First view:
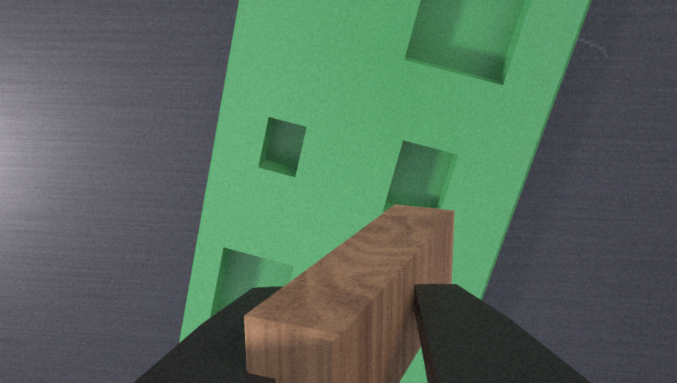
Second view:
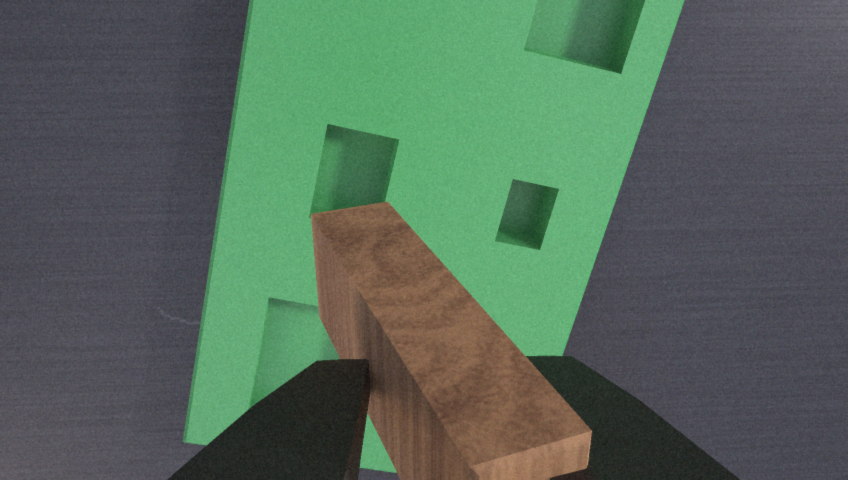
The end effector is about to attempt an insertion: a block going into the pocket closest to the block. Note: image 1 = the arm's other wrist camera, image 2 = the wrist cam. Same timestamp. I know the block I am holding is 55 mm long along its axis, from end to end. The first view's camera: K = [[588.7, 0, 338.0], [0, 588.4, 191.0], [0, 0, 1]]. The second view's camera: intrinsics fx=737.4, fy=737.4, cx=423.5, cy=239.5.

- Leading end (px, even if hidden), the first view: [423, 249]
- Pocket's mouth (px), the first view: [419, 183]
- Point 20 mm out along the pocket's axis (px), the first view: [421, 209]
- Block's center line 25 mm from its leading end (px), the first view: [381, 297]
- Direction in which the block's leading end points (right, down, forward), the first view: [0.39, -0.21, 0.90]
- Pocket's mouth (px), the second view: [353, 179]
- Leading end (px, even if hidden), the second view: [351, 258]
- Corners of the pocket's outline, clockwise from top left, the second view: [327, 123], [399, 139], [378, 231], [308, 218]
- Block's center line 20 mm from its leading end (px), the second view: [396, 325]
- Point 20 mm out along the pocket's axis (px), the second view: [352, 210]
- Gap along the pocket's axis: 42.6 mm
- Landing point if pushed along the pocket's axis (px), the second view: [354, 178]
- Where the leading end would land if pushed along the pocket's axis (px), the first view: [419, 184]

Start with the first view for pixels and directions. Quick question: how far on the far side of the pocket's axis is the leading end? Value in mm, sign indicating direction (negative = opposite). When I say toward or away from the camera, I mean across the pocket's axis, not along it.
+0.1

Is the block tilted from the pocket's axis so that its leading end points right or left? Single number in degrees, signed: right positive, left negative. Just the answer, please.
+16

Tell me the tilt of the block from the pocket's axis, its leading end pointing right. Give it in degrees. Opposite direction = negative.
+16

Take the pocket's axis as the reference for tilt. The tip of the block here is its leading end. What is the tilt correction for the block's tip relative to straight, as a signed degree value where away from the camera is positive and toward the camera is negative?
-7°

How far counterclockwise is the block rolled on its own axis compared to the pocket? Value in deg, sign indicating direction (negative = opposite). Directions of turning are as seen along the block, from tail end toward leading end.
+15

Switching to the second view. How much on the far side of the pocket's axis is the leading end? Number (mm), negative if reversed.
-0.1

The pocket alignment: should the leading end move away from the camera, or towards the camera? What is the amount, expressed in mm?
0.1 mm away
